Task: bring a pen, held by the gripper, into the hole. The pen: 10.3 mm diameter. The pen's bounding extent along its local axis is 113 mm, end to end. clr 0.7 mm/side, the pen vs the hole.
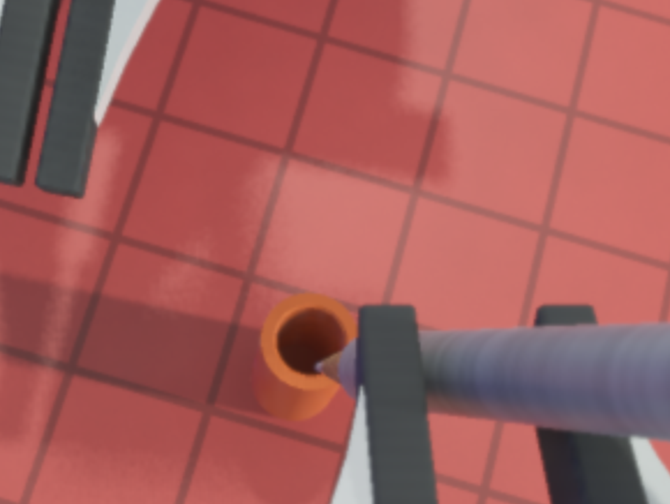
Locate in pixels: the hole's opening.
(310, 340)
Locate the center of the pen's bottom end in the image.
(318, 367)
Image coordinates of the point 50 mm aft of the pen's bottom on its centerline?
(460, 373)
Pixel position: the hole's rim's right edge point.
(345, 341)
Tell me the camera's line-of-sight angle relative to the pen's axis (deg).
20 deg
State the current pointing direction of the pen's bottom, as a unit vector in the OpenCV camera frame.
[-0.31, 0.07, 0.95]
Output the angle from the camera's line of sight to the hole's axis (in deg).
14 deg
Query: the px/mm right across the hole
5.9
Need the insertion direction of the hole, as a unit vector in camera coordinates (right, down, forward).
[-0.08, 0.28, 0.96]
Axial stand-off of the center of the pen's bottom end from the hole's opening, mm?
Unclear when looking along the axis: probably 0 to 19 mm. A side view would settle it.
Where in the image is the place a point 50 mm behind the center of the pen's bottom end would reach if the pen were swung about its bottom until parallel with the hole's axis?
(362, 284)
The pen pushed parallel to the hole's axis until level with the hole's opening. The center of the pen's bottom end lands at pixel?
(312, 378)
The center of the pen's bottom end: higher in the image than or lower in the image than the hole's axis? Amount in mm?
lower, 6.4 mm
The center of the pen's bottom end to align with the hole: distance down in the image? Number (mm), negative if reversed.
-6.4
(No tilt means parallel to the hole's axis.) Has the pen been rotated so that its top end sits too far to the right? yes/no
yes
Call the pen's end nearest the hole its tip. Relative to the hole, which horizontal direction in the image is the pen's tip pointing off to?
Left
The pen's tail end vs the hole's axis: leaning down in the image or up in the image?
down
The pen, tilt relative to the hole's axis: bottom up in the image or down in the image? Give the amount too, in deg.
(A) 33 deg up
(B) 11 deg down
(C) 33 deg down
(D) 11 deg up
D
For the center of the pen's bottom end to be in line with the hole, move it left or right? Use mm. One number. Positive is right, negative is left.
-0.3
